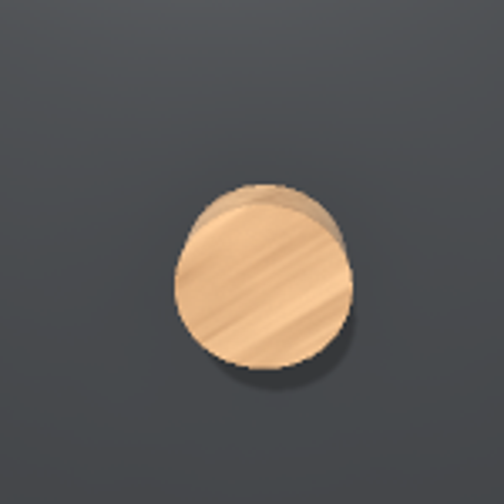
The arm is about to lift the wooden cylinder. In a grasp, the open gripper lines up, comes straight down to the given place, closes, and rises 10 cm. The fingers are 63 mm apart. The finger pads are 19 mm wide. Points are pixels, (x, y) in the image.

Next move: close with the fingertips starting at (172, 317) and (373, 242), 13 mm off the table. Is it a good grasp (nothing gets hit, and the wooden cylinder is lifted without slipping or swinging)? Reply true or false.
true
